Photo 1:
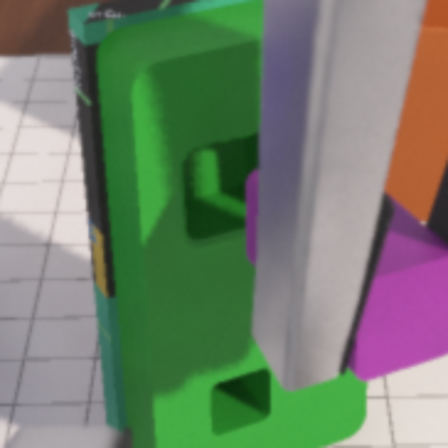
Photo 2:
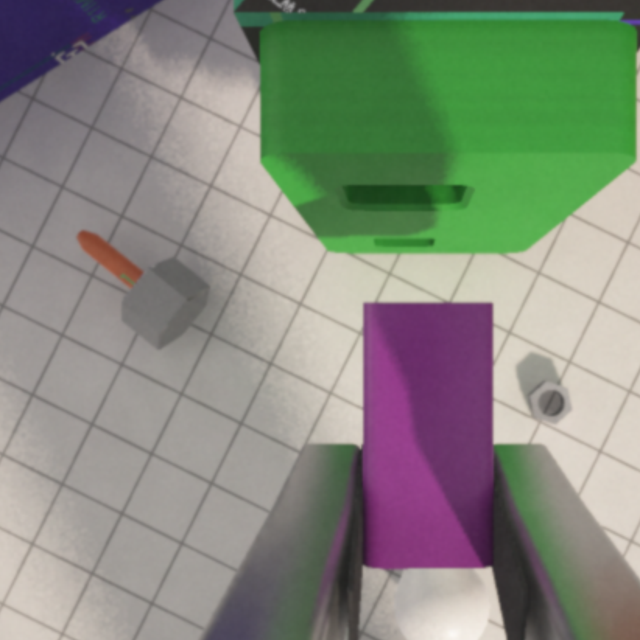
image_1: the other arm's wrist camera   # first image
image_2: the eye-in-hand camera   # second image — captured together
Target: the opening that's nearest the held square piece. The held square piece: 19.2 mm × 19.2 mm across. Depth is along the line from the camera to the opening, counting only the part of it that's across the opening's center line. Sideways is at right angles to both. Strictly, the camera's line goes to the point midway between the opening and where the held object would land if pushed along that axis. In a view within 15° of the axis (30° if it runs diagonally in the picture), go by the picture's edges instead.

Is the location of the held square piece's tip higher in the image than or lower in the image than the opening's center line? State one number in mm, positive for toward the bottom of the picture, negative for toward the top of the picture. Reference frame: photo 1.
-5.3

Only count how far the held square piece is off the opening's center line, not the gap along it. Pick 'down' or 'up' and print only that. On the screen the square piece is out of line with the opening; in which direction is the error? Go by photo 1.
up
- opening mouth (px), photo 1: (234, 188)
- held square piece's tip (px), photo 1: (295, 207)
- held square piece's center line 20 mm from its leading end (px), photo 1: (352, 262)
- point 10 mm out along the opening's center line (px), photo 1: (259, 213)
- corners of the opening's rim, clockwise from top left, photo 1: (184, 154), (280, 130), (281, 220), (189, 246)
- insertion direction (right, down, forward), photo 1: [-0.46, -0.47, 0.75]
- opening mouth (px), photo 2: (404, 198)
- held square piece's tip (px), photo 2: (426, 305)
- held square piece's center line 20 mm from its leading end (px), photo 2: (426, 434)
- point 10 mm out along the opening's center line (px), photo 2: (404, 260)
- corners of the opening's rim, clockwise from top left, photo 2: (339, 185), (470, 185), (460, 209), (348, 209)
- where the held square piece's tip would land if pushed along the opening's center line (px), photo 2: (426, 193)
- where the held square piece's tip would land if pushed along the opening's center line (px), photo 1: (250, 164)
